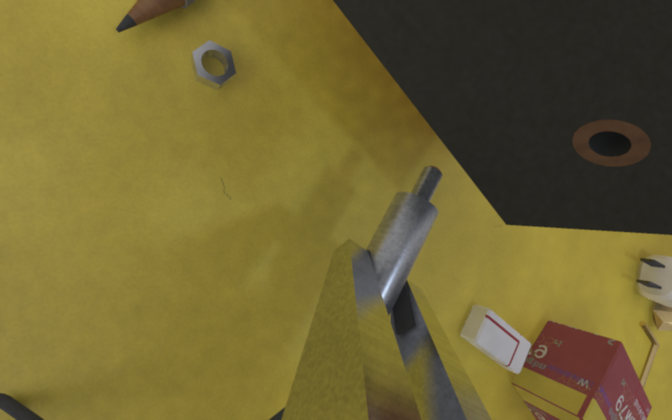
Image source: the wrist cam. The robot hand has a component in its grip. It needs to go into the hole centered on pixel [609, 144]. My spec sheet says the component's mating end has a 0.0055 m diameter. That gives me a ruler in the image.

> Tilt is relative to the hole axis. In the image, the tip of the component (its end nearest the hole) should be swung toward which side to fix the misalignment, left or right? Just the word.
right

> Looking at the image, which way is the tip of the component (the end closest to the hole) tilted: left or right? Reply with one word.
left

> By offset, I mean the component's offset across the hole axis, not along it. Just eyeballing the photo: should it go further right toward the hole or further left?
It should go further right.

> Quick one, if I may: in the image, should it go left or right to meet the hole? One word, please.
right

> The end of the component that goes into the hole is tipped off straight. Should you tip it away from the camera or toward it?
away

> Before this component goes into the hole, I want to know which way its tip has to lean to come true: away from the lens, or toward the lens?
Away from the lens

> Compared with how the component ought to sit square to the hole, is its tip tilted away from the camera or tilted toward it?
Toward it

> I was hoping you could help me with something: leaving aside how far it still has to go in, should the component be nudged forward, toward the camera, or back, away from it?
forward

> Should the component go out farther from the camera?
No
